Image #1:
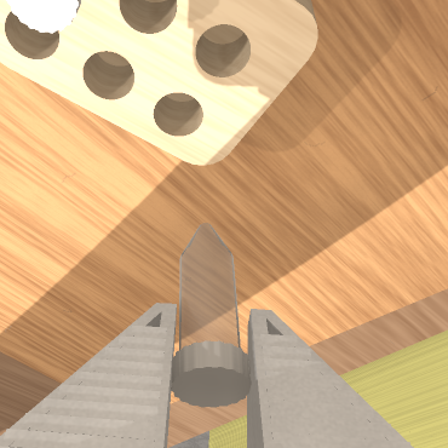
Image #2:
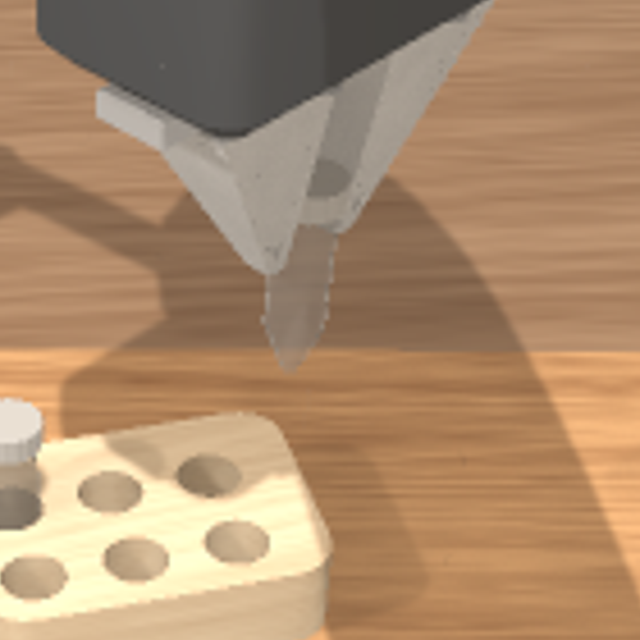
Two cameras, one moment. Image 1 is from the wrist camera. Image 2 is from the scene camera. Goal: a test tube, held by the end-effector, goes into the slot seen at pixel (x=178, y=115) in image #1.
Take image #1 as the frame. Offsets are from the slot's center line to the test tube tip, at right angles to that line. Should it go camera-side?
Yes.
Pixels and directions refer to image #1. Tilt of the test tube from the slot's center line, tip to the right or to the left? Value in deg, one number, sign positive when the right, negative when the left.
-3
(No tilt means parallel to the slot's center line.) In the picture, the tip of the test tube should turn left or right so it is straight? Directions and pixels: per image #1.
right
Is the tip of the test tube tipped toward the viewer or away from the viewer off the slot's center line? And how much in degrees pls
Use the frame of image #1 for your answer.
0°
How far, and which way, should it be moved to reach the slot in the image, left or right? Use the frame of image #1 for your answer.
9.4 mm left
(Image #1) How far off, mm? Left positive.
-9.4 mm
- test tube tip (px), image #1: x=205, y=227
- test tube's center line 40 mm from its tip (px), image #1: x=210, y=368
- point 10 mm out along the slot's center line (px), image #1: x=176, y=134
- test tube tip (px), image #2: x=288, y=368
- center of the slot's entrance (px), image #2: x=237, y=542
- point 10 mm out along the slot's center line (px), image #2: x=239, y=507
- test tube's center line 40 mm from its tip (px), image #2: x=309, y=197
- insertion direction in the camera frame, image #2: [0.01, 0.65, 0.76]
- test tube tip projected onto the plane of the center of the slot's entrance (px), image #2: x=276, y=528
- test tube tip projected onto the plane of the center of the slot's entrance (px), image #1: x=209, y=125
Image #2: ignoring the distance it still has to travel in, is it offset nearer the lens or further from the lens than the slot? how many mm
further from the lens, 5.0 mm
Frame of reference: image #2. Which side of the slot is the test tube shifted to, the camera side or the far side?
The far side, 5.0 mm.
